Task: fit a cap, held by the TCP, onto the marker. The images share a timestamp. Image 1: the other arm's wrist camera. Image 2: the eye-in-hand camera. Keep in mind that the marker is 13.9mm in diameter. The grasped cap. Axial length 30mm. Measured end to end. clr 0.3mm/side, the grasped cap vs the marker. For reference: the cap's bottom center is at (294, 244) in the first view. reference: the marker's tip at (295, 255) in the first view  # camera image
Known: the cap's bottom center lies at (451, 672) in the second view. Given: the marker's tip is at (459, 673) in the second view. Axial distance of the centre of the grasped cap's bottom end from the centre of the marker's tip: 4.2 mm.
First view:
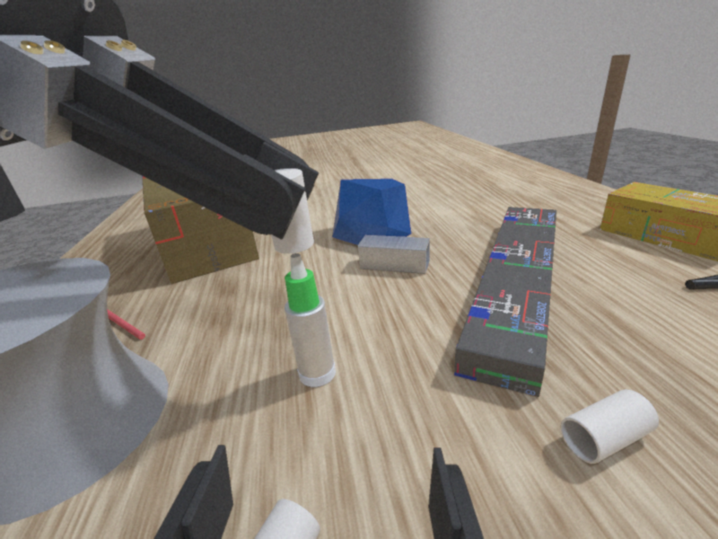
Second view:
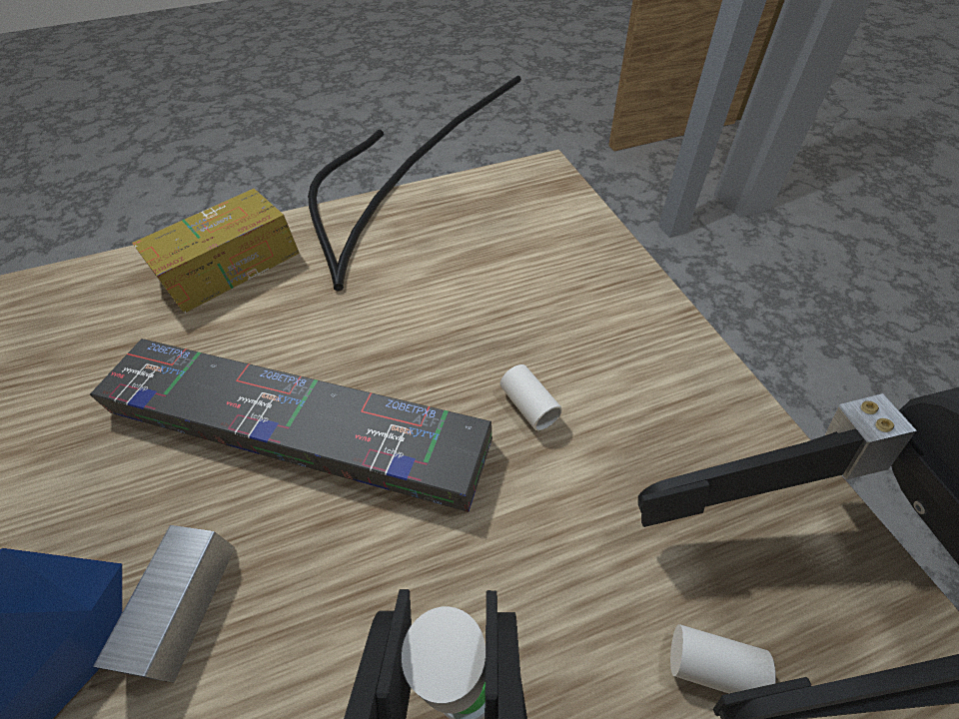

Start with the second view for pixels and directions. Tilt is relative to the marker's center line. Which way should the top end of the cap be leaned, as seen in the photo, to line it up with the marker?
Left
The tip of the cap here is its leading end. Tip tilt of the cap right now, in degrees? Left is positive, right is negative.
+2°
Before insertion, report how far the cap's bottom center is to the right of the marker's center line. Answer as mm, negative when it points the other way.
-1.6
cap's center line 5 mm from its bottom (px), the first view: (292, 233)
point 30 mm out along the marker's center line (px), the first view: (281, 185)
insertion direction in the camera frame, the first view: [0.09, 0.87, 0.48]
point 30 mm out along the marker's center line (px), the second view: (448, 653)
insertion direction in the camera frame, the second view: [0.03, 0.62, 0.78]
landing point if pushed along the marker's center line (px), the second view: (453, 674)
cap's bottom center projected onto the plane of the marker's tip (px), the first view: (295, 253)
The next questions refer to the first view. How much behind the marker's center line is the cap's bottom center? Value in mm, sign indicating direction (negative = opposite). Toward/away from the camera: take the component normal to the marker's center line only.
1.6
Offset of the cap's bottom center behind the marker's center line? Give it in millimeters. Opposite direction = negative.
1.6
